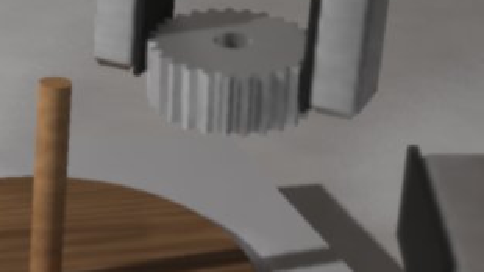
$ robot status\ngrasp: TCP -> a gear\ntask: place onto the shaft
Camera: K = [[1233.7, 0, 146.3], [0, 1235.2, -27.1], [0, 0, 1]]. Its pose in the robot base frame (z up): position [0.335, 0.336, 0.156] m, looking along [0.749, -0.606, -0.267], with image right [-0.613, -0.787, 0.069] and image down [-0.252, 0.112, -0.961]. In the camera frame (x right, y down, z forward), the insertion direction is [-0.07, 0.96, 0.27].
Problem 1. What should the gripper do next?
Tilt the gear's back end 3 degrees right and 6 degrees to the far side, pivoting on its bottom. Shift the gear 33.7 mm left and 12.4 mm to the far side. Then push it straight on.

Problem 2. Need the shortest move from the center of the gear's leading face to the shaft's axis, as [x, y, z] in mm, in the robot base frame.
[30.9, 18.3, 0.0]

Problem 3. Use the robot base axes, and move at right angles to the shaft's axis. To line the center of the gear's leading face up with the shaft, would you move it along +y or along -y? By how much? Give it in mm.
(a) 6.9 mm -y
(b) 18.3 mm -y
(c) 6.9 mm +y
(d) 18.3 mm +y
d

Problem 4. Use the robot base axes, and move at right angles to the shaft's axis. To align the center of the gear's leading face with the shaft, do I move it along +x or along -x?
+x
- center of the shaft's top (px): (55, 82)
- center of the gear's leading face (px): (230, 96)
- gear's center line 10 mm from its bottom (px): (232, 47)
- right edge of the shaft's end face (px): (72, 83)
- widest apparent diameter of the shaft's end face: 33 px
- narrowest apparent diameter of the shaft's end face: 12 px
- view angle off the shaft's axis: 69 degrees
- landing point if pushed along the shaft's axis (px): (228, 118)
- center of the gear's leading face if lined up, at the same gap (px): (56, 61)
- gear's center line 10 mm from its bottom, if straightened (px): (234, 46)
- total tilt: 6 degrees
